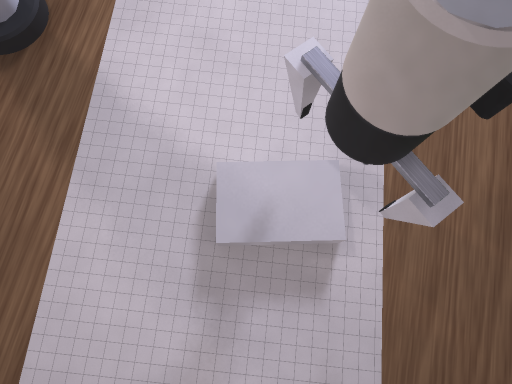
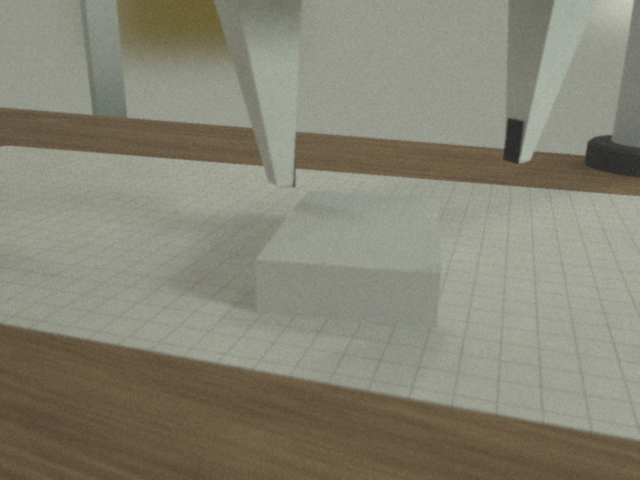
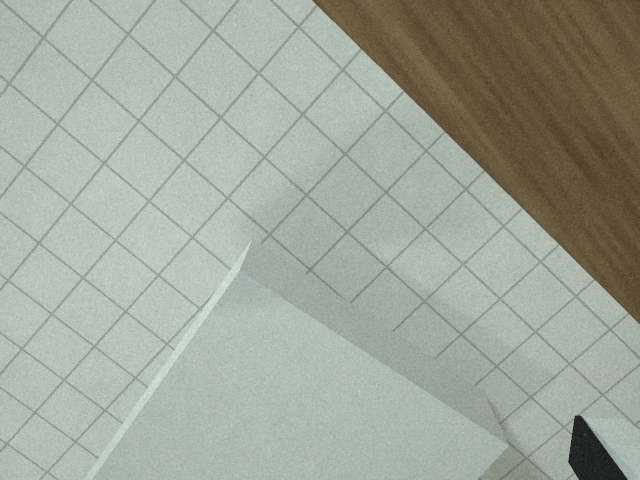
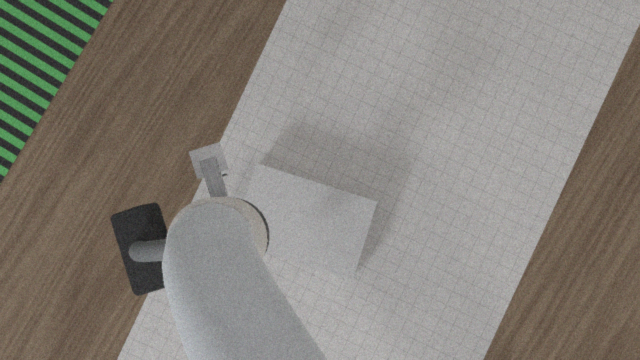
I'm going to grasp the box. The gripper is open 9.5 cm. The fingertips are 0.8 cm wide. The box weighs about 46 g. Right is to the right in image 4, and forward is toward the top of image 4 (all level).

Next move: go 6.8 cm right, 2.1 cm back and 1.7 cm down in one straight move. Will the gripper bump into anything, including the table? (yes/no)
no
